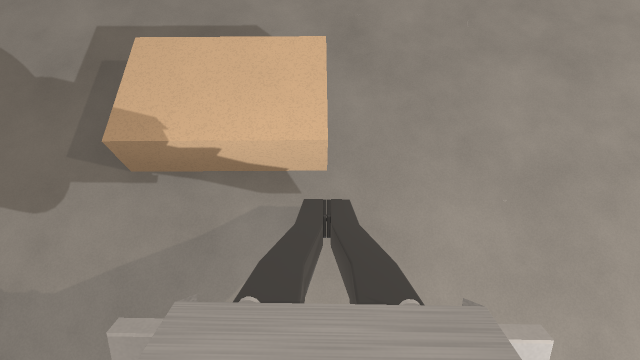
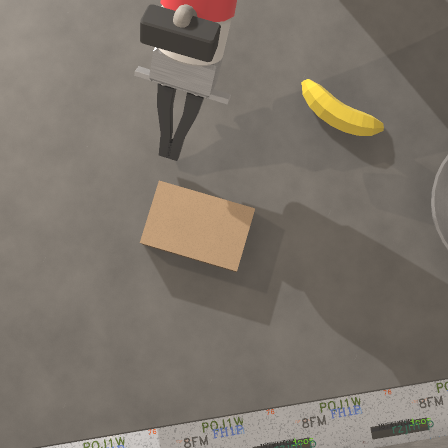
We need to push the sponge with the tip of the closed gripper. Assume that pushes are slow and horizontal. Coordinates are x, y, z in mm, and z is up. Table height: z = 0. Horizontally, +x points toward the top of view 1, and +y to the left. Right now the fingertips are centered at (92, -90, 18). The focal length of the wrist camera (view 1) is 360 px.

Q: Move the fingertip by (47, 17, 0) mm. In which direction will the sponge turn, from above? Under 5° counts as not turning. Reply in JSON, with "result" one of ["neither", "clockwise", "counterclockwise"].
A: {"result": "counterclockwise"}

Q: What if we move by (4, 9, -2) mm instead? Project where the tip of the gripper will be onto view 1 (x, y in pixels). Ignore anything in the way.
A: (307, 202)

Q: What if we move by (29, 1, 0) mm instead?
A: (324, 155)
